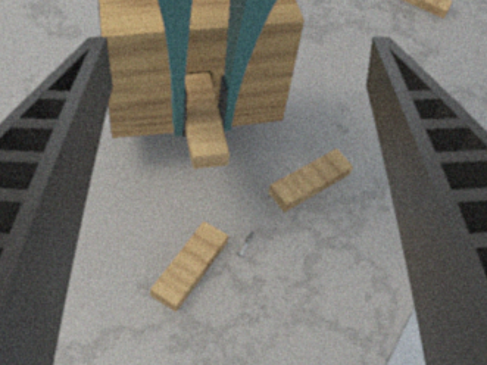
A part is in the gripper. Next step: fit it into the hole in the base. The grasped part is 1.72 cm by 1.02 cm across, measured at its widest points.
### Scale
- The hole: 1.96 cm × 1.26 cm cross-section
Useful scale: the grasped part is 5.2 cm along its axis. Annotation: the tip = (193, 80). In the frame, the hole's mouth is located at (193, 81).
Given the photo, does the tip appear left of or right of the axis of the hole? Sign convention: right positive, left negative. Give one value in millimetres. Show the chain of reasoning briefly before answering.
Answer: Tip at (193, 80), hole at (193, 81)
Gap along the axis ≈ 0.2 mm
Pushed straight in, it lands at (193, 80)
Its miss has a component of 0.4 px right
Scale that way ≈ 1.91 px/mm
Offset = 0.4 / 1.91 = 0.2 mm
Final answer: 0.2
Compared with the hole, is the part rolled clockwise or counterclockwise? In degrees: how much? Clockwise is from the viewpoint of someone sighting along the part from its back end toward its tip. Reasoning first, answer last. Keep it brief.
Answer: Across its tip, its midline runs from (177, 82) to (209, 79)
Matched to the hole, that would run from (177, 82) to (209, 79)
So it's rolled about 0°
Final answer: 0°
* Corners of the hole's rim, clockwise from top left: (174, 75), (212, 71), (211, 87), (174, 91)
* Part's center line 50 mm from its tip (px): (210, 157)
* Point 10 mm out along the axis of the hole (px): (196, 95)
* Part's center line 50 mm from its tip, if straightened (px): (209, 158)
